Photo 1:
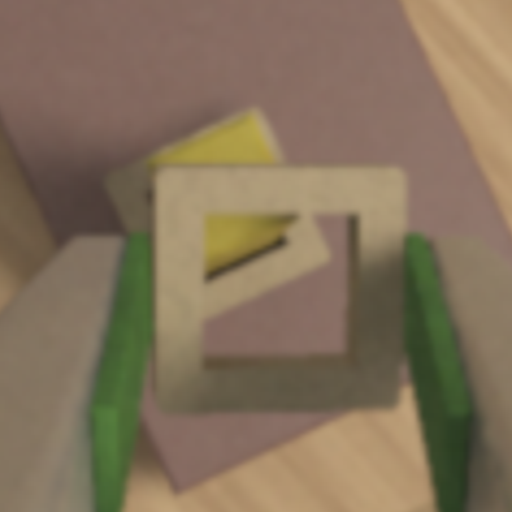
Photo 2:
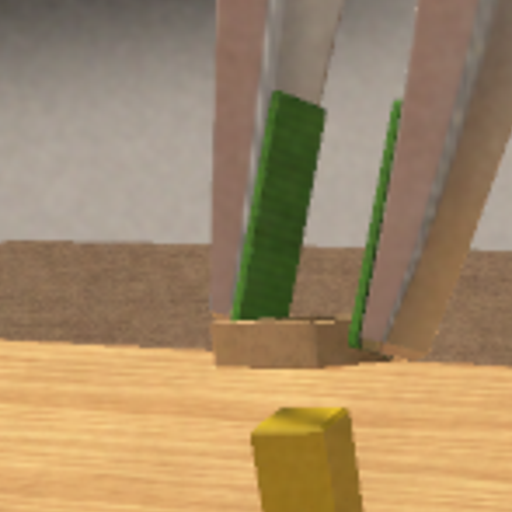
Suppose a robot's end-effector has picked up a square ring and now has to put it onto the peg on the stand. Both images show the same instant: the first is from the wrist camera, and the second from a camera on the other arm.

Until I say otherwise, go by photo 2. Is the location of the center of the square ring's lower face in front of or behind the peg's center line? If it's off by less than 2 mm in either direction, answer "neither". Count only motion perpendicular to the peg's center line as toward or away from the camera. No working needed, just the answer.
behind

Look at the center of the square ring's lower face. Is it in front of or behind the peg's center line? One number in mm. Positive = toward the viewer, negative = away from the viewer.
-10

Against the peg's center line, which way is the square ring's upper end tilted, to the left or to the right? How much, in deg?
right, 4 deg

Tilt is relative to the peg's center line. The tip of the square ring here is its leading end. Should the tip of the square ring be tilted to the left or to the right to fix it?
The tip should be tilted to the right.

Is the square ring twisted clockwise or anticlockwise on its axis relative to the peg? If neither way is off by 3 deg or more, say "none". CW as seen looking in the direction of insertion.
clockwise

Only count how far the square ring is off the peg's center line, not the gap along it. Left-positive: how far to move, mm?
4 mm

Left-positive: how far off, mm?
-4 mm

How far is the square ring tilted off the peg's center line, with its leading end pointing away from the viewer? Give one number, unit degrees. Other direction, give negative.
-10

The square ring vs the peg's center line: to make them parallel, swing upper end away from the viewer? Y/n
no

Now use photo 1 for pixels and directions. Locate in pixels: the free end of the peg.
(224, 188)

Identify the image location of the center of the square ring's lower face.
(272, 280)

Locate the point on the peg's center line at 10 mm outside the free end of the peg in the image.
(225, 180)

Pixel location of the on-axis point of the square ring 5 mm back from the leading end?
(278, 288)

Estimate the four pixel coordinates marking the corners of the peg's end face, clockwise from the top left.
(155, 163), (248, 121), (292, 212), (199, 255)

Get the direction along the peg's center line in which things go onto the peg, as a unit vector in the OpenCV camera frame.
[-0.04, 0.05, 1.00]

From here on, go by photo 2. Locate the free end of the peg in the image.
(299, 417)

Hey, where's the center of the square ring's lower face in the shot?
(317, 363)

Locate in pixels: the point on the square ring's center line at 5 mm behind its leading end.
(315, 332)

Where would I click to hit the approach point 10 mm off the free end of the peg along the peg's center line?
(290, 356)

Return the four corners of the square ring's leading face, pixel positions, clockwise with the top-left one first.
(211, 367), (320, 357), (423, 358), (315, 369)

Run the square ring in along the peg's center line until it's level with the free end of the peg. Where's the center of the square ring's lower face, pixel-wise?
(322, 398)

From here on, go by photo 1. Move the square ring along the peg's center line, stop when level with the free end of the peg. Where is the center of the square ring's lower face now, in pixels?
(269, 281)

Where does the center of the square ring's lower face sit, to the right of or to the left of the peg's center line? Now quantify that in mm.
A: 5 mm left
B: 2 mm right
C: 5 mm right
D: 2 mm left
C

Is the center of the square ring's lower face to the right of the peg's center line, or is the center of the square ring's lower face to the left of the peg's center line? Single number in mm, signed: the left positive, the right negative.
-5
